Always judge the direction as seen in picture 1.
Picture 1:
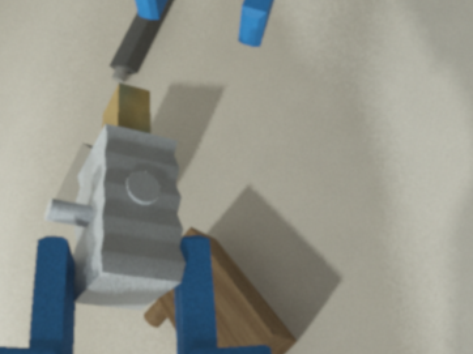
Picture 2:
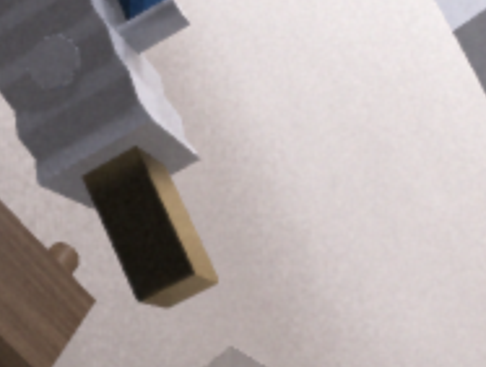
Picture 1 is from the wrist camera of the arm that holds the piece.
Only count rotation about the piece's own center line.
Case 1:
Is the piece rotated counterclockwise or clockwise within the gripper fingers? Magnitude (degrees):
21.5° clockwise

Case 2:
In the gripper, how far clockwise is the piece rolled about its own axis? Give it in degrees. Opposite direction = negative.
21.5
